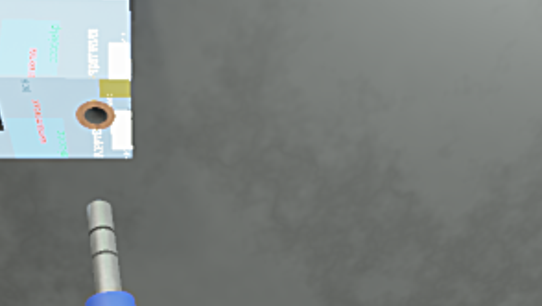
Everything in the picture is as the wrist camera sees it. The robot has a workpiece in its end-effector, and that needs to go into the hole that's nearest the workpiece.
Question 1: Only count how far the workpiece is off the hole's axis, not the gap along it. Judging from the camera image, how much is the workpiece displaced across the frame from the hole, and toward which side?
1 mm toward the right
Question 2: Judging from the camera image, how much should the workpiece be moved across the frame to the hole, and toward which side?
1 mm toward the left
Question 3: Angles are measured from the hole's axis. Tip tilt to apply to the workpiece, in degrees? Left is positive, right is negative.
-5.4°
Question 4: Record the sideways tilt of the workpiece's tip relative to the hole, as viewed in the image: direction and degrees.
Left, 5.4°
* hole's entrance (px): (96, 115)
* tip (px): (98, 205)
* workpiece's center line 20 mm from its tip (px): (106, 268)
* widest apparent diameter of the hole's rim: 24 px
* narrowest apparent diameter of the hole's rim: 17 px
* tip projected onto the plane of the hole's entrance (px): (99, 115)
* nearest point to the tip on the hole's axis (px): (95, 205)
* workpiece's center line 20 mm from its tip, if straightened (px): (98, 269)
